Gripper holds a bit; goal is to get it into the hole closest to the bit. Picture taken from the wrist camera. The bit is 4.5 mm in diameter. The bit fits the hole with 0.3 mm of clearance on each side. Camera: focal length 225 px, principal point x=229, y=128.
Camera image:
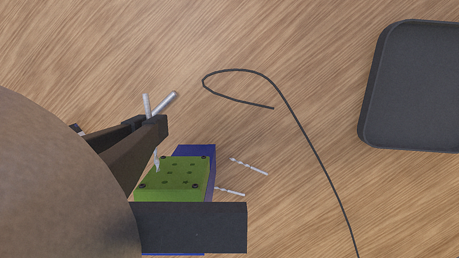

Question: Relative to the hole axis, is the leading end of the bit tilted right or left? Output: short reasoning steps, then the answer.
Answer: Leading end at x=158, y=171
50 mm back along its center line: x=148, y=111
If it were straight, that would be at x=152, y=111
The difference has a component of 4.0 px left
At about 1.39 px/mm, that's 4.0 / 1.39 = 2.9 mm
Its rear end leans asin(2.9 / 50) = 3° that way, so its leading end points right
So: right
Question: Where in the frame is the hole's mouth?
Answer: x=164, y=182
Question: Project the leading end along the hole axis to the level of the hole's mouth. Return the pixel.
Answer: x=159, y=182
